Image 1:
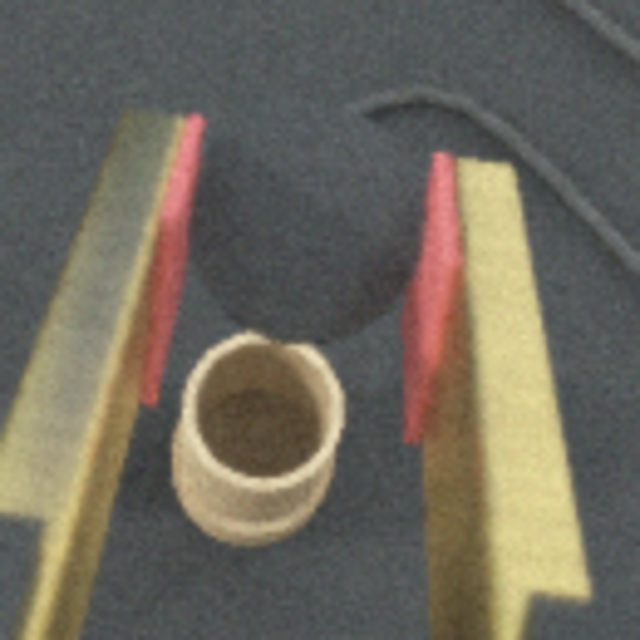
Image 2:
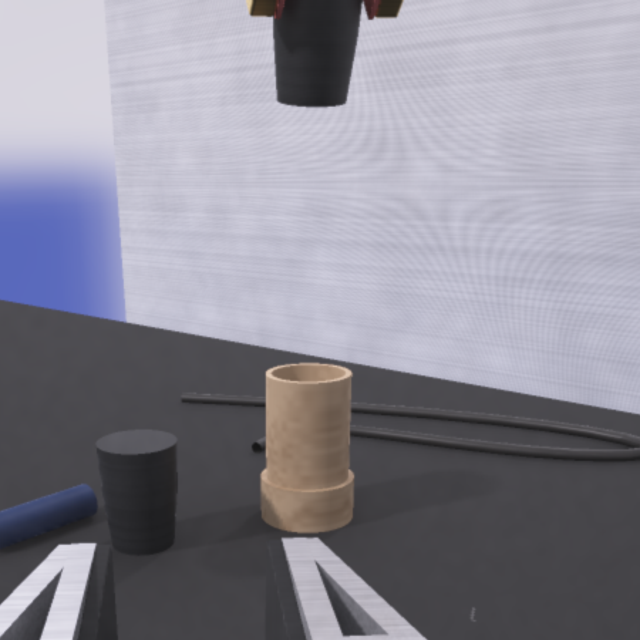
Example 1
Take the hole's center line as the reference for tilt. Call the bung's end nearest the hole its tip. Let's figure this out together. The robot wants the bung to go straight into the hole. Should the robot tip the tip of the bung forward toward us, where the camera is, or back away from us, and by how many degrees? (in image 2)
Forward toward us, 12 degrees.

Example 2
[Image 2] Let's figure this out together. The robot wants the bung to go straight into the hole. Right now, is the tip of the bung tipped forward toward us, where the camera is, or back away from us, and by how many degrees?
Back away from us, 12 degrees.

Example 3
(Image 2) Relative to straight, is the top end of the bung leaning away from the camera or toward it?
It leans 12 degrees toward the camera.

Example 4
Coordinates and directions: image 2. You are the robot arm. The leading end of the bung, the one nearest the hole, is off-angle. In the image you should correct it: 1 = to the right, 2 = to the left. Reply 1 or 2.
1
